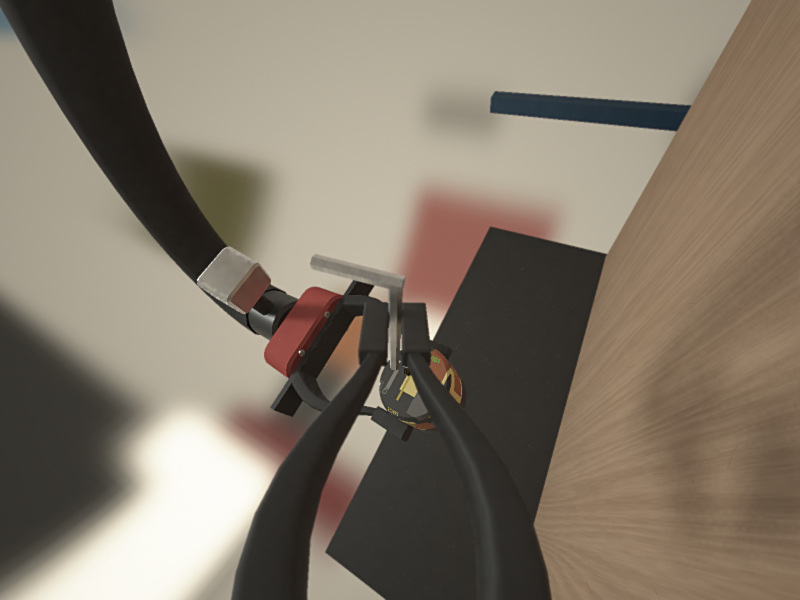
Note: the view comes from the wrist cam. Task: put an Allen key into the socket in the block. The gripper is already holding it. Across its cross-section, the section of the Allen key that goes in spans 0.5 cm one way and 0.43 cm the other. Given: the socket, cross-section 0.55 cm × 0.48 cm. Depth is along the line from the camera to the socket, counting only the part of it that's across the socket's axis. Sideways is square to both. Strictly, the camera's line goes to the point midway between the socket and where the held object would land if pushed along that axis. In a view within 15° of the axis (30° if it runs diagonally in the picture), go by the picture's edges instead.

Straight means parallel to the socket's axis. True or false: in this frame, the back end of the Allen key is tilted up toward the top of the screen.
True
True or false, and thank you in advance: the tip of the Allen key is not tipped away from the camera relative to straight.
False
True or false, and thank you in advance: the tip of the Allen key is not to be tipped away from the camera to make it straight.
True
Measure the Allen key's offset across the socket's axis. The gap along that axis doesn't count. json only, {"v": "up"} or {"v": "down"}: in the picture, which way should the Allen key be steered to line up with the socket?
{"v": "up"}
